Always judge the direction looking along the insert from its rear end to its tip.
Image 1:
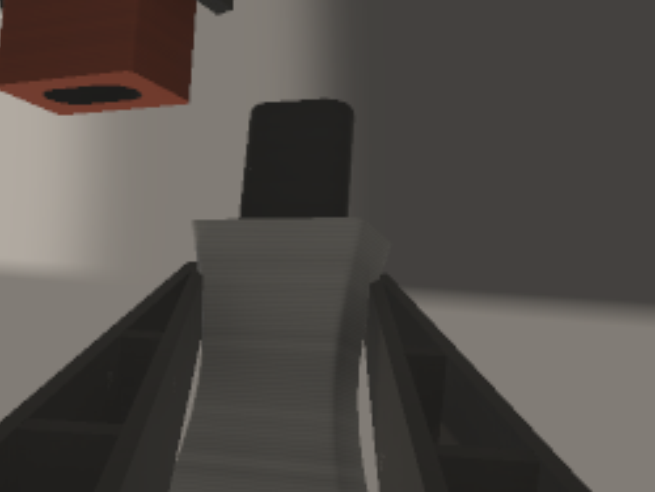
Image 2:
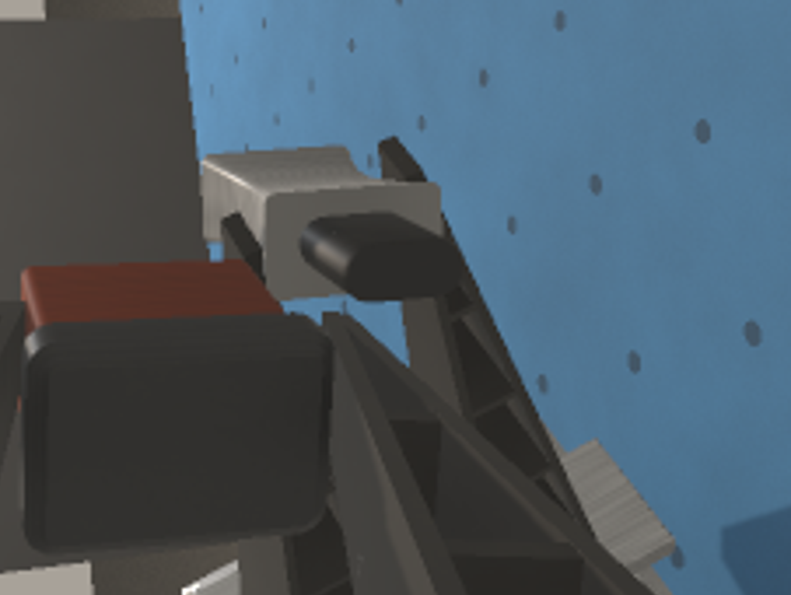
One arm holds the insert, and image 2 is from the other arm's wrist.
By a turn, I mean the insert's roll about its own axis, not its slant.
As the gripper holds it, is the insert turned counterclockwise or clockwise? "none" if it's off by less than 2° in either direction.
Counterclockwise
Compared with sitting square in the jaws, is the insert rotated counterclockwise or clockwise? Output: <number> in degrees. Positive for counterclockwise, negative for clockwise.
22
